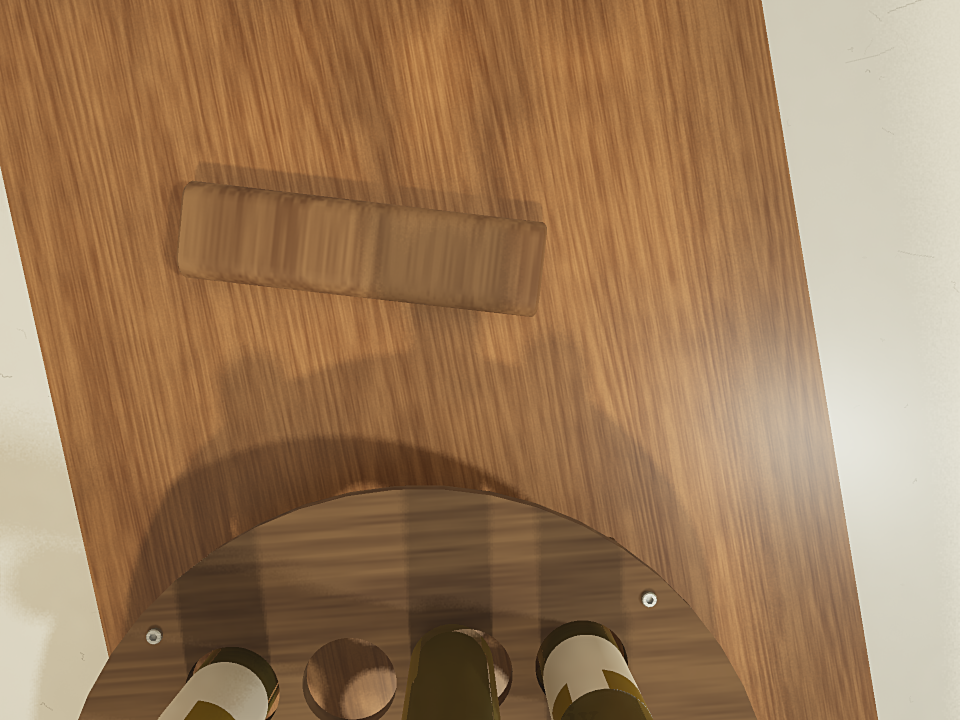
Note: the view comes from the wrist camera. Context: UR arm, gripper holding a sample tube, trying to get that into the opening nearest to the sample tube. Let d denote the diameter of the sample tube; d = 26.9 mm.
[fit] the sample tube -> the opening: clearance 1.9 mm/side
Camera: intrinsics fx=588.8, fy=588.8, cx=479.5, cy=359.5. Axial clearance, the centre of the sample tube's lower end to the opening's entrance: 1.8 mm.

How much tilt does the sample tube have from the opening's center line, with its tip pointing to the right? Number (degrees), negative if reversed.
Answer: -1.1
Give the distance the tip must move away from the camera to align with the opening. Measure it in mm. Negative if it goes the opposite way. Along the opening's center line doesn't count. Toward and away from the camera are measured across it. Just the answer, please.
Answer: +5
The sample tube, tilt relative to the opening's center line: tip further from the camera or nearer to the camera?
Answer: further
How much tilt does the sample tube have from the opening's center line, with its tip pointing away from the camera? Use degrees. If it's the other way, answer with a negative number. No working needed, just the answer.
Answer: +2.9
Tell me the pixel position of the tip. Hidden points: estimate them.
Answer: (451, 664)
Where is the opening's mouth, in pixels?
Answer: (466, 674)
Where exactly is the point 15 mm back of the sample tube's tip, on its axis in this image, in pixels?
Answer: (451, 689)
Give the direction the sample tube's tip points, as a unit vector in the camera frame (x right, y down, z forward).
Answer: [-0.04, 0.01, 1.00]
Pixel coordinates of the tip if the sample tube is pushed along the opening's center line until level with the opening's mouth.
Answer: (451, 661)
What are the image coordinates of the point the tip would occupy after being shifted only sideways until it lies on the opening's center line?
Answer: (466, 678)
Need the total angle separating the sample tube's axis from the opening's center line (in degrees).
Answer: 3.1
